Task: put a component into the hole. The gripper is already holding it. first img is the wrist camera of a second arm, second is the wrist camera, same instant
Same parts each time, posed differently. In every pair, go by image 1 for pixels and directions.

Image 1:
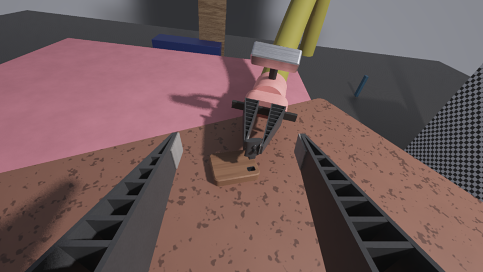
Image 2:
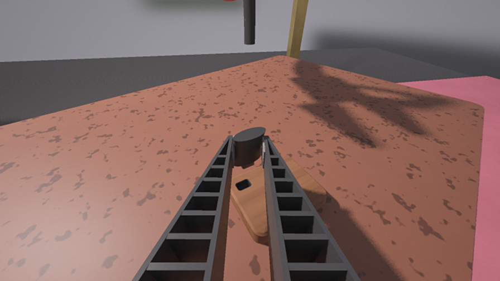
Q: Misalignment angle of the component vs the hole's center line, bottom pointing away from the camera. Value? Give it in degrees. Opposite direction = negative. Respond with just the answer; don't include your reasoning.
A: -6
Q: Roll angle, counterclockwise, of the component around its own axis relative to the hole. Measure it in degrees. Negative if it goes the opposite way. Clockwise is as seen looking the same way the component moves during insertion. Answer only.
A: 2
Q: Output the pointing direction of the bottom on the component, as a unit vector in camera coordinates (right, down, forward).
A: [-0.06, 0.82, 0.57]
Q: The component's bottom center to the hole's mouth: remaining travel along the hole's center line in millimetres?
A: 23 mm

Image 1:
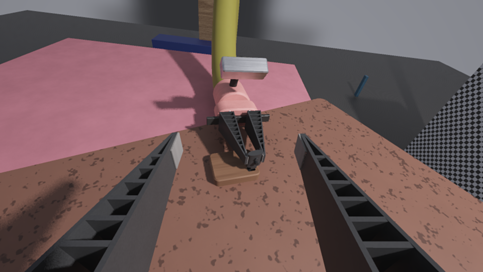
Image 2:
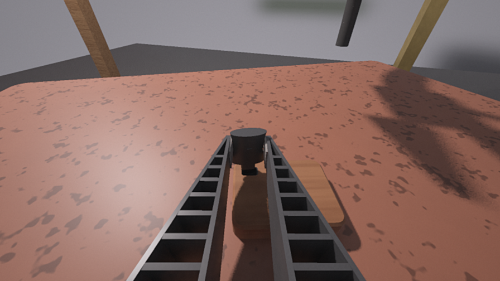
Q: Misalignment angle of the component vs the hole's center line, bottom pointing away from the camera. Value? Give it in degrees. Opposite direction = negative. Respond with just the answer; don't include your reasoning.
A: 1
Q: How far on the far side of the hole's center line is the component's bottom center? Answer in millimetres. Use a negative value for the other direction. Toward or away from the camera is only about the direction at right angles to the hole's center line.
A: 0
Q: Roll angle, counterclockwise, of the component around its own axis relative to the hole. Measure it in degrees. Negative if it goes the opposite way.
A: 6
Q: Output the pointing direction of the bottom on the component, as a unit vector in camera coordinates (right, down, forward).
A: [-0.10, 0.74, 0.66]
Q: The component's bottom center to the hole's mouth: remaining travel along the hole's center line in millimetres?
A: 4 mm

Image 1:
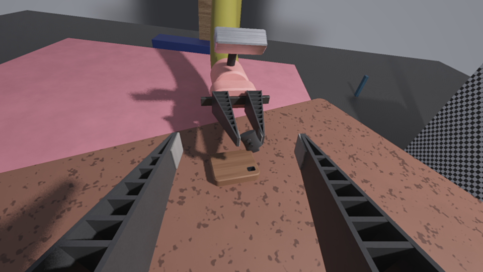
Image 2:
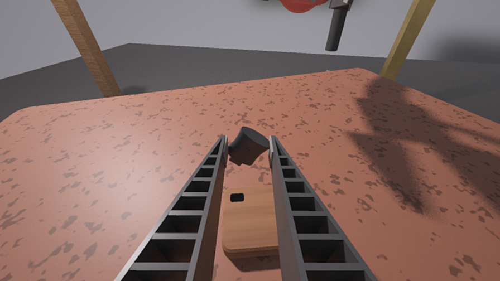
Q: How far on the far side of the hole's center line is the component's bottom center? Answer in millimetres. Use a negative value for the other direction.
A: -4
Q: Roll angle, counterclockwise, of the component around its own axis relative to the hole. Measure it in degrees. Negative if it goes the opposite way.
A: -16
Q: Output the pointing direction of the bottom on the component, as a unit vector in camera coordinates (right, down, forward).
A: [0.44, 0.72, 0.54]
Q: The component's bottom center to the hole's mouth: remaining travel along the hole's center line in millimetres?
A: 41 mm

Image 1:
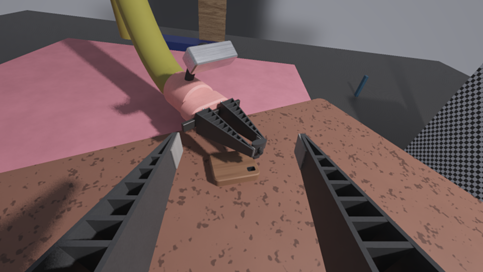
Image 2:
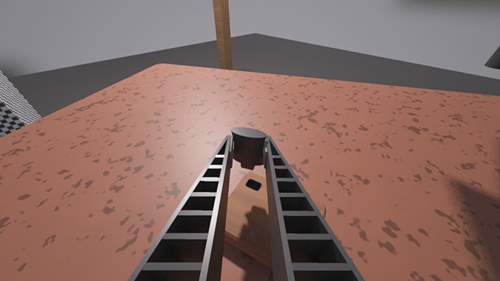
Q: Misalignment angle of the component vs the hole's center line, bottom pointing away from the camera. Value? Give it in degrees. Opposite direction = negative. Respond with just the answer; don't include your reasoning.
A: 1
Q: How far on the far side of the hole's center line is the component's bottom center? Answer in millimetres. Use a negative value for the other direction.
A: 3
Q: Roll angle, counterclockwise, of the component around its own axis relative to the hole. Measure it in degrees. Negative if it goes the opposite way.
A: 12
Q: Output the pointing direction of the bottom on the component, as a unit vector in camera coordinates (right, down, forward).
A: [-0.11, 0.73, 0.67]
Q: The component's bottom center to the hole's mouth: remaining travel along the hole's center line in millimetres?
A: 22 mm

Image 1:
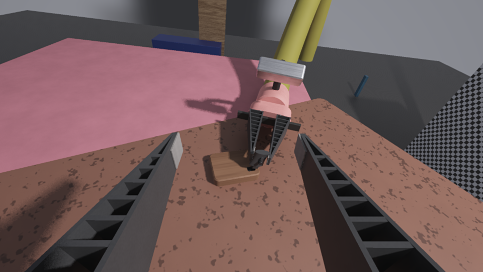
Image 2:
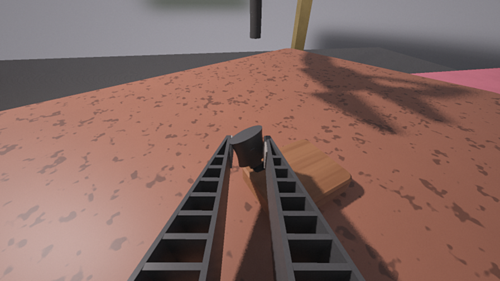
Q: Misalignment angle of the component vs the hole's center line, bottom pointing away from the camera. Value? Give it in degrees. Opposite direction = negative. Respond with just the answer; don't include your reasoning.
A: -7
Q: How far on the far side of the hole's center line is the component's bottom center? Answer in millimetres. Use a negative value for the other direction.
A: 1
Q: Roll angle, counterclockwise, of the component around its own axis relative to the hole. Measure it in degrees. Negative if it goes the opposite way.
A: -2
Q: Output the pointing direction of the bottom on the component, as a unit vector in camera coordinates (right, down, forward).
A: [-0.34, 0.75, 0.57]
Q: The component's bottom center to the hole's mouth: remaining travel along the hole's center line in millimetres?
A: 4 mm

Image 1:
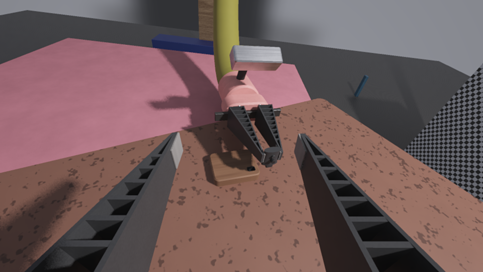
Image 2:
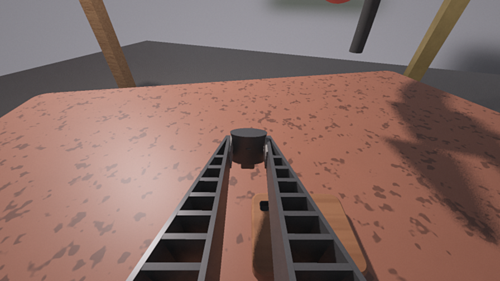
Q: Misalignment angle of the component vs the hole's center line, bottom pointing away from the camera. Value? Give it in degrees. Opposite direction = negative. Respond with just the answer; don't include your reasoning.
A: 0
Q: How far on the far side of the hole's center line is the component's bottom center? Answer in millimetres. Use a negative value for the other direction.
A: -7
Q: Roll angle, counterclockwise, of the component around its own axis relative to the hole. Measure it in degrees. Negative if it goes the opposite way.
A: 0
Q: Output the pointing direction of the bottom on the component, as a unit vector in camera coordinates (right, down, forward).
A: [-0.09, 0.75, 0.65]
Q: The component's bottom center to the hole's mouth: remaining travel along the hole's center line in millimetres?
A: 23 mm
